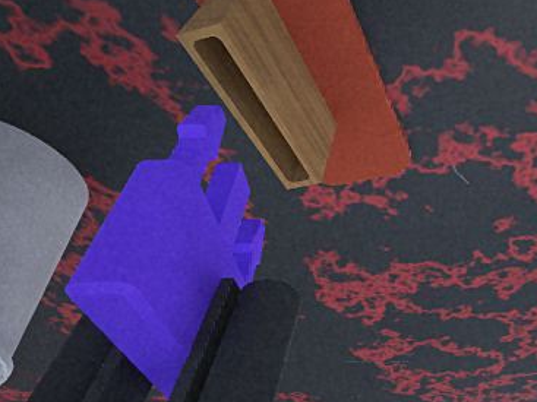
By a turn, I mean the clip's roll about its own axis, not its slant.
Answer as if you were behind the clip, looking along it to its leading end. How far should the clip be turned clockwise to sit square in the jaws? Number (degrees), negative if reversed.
-3
